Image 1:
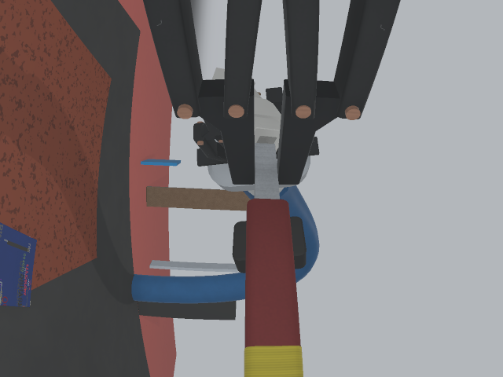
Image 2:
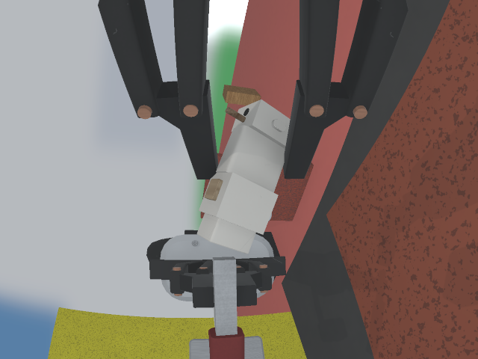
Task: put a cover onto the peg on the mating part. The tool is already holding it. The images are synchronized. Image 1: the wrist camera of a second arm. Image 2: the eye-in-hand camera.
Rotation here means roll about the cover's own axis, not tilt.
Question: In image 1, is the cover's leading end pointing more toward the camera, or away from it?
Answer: toward

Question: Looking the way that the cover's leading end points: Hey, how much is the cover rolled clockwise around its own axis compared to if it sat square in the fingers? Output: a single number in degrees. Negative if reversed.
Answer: -32

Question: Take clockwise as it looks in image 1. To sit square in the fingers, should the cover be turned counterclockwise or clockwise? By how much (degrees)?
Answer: 32° counterclockwise
